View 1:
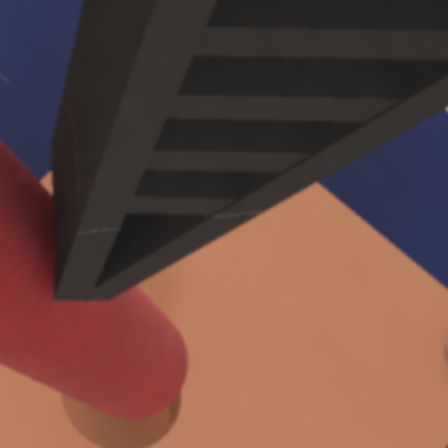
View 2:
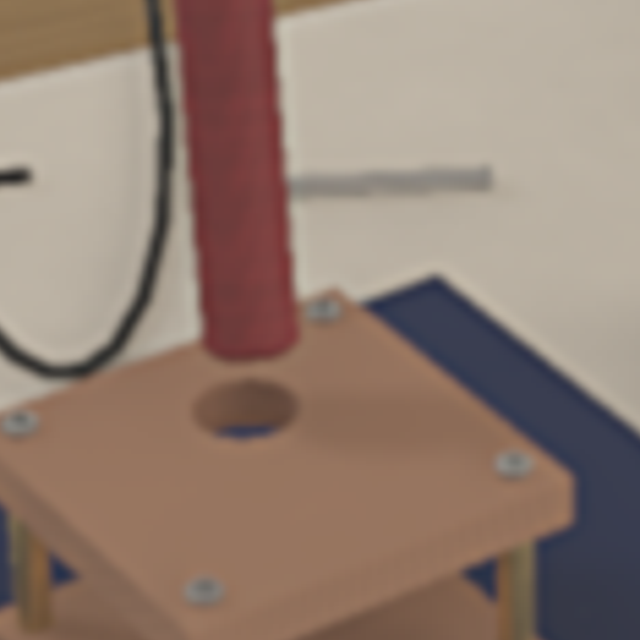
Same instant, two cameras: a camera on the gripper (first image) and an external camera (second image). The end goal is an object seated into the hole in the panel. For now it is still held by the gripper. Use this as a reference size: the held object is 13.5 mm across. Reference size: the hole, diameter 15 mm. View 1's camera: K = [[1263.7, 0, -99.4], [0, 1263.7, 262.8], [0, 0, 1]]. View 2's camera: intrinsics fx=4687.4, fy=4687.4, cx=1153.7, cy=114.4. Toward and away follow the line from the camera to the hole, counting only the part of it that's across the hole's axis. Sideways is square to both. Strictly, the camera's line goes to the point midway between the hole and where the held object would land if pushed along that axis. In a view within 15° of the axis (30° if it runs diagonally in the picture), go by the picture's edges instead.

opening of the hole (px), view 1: (121, 392)
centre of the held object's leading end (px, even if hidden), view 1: (132, 363)
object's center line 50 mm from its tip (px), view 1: (22, 284)
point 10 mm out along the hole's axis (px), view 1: (134, 371)
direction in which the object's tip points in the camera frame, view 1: [0.35, 0.20, 0.92]
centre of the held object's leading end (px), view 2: (251, 354)
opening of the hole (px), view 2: (245, 408)
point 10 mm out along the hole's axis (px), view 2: (242, 348)
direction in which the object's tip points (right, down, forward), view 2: [0.04, 0.98, 0.18]
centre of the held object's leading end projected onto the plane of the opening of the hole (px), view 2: (254, 409)
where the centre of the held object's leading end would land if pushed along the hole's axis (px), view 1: (120, 383)
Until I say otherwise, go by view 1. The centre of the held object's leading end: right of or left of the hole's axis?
left
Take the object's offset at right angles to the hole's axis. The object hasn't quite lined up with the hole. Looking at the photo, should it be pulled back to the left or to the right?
It should be pulled back to the right.
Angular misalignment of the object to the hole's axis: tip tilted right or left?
right
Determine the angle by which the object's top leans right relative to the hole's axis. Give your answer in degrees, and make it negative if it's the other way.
-12
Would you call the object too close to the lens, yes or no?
No
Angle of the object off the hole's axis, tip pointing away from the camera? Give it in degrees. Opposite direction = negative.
17
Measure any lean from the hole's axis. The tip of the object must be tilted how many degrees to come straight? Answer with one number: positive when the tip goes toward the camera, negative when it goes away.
+17°
